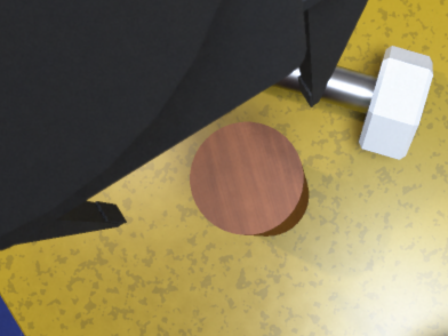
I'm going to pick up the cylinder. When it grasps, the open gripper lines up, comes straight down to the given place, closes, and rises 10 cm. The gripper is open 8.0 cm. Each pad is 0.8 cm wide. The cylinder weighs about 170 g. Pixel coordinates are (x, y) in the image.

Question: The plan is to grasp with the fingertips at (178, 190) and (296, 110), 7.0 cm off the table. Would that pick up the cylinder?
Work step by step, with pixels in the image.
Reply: Way in: clear.
The fingers overlap it by 4.8 cm from their tips.
They meet a corner or a slope.
That's too steep for friction to hold.
Answer: No.
